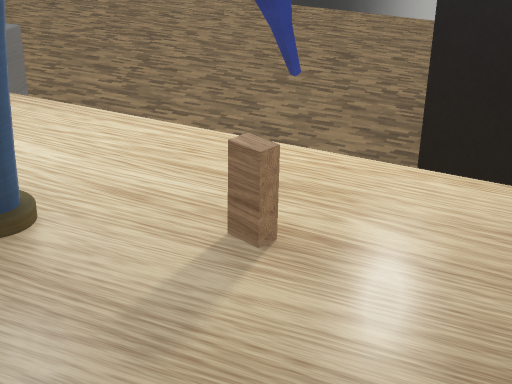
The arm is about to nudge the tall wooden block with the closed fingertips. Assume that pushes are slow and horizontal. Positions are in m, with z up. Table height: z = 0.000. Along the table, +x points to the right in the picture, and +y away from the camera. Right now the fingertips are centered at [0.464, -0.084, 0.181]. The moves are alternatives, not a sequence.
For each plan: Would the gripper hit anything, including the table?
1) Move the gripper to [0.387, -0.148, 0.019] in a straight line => Yes
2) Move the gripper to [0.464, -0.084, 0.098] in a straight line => No
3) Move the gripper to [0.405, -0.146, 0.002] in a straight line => Yes
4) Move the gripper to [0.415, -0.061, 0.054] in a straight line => Yes
